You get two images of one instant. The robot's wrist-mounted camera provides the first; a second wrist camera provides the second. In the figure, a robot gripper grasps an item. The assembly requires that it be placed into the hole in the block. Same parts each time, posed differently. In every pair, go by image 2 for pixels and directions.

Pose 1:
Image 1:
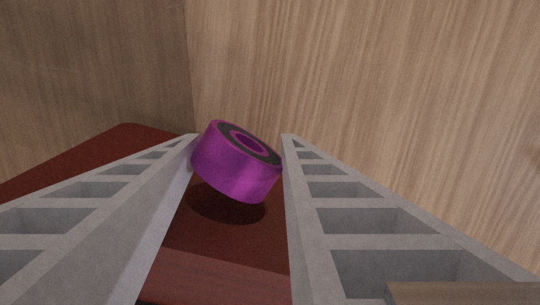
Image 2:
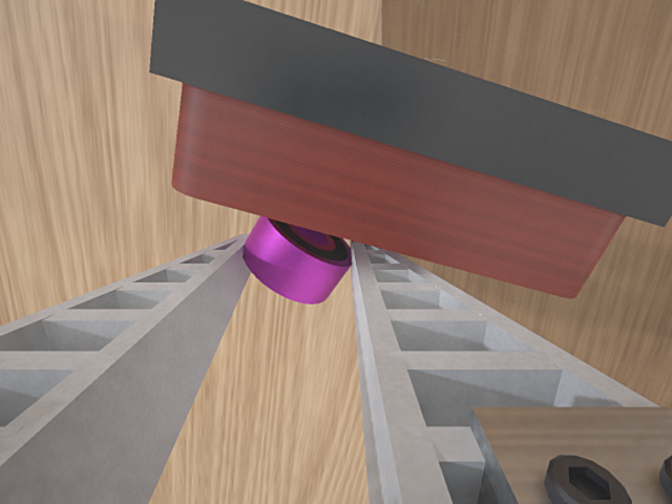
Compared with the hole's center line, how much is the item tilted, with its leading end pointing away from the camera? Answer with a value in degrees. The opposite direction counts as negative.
-2
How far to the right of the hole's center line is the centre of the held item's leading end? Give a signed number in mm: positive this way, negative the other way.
2
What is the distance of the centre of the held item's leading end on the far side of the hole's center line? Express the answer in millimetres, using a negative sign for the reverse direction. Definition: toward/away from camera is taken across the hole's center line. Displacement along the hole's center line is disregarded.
-3

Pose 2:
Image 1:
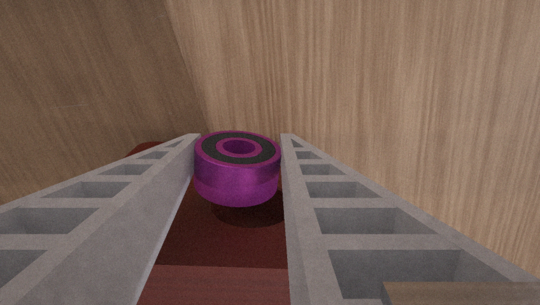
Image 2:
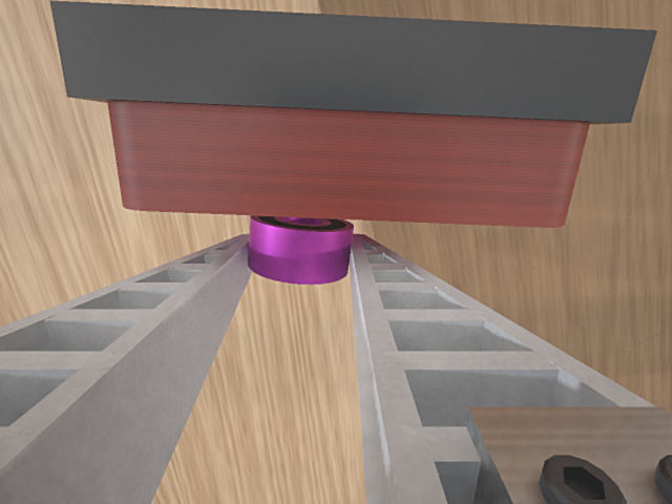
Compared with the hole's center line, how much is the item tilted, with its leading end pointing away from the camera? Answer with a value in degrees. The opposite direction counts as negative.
3
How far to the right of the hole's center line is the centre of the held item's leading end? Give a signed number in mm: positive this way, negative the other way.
6
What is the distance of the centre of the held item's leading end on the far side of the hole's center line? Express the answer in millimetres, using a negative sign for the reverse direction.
-1

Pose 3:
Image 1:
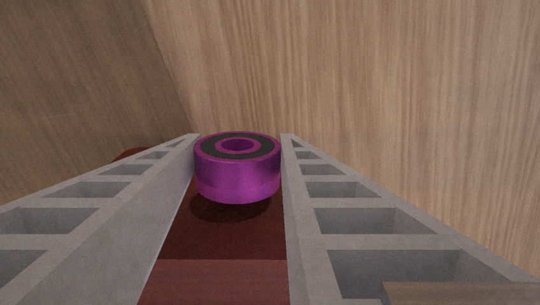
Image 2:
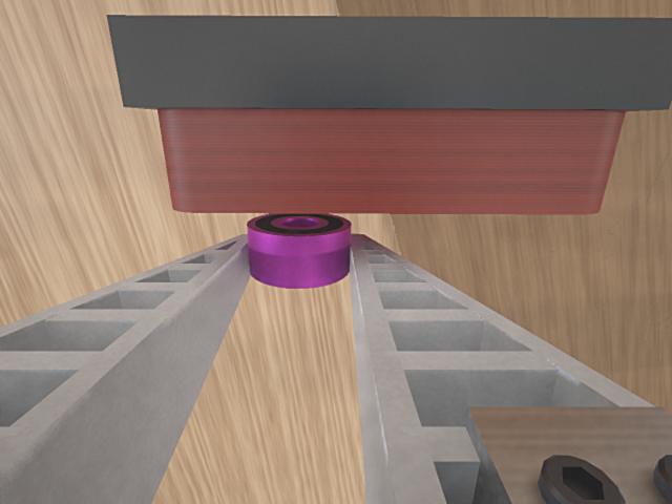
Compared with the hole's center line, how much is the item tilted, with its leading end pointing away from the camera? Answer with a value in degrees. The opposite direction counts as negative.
1
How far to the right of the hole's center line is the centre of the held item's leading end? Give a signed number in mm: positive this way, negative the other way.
-4
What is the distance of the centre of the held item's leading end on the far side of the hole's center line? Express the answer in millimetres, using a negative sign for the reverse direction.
-4

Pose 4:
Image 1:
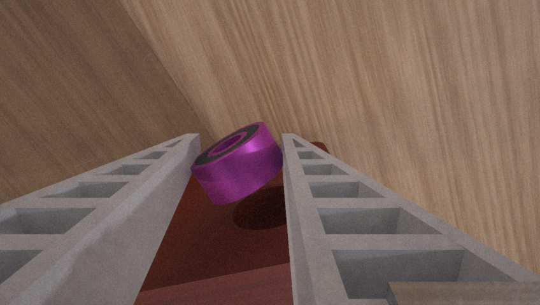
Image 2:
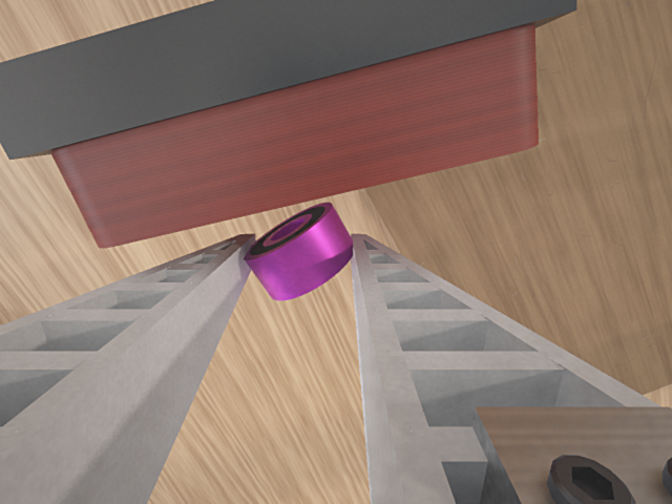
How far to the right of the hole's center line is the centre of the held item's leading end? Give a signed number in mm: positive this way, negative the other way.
5
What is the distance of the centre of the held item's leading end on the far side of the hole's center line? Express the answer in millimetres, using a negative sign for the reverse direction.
-3

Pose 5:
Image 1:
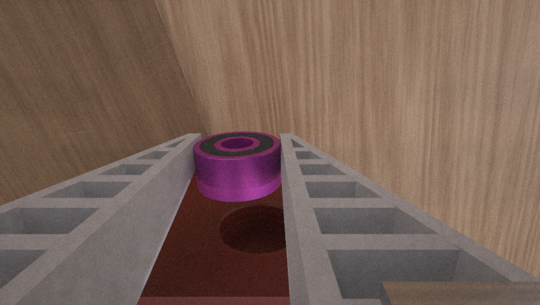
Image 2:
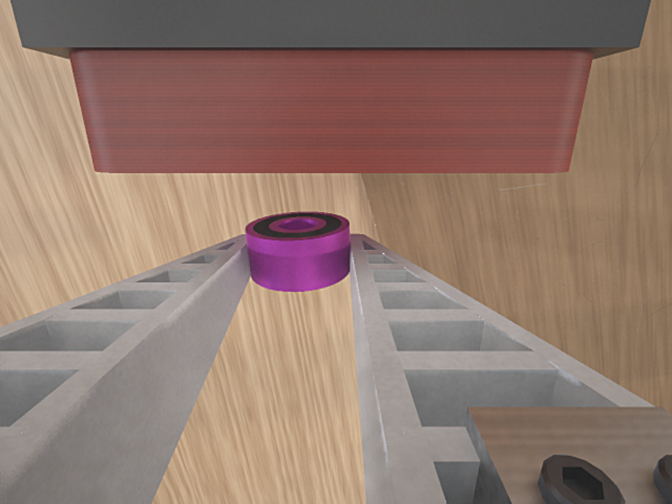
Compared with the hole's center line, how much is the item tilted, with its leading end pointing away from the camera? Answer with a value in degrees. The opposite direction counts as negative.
-1
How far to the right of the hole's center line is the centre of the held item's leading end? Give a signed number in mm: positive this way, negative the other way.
7

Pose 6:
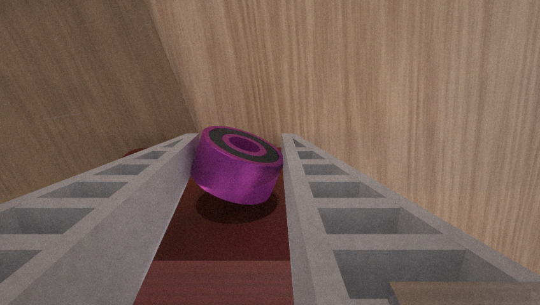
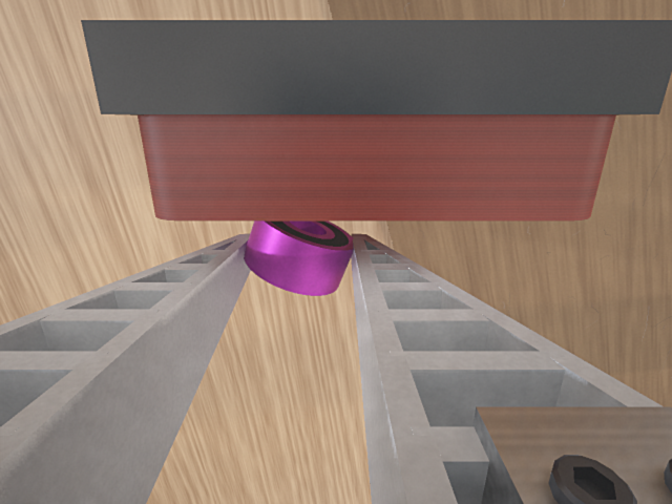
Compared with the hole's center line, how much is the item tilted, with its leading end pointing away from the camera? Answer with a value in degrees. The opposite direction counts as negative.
-2
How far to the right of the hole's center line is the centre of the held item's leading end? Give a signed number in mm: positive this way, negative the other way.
1
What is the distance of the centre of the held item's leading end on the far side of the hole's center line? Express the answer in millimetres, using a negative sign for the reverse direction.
-3
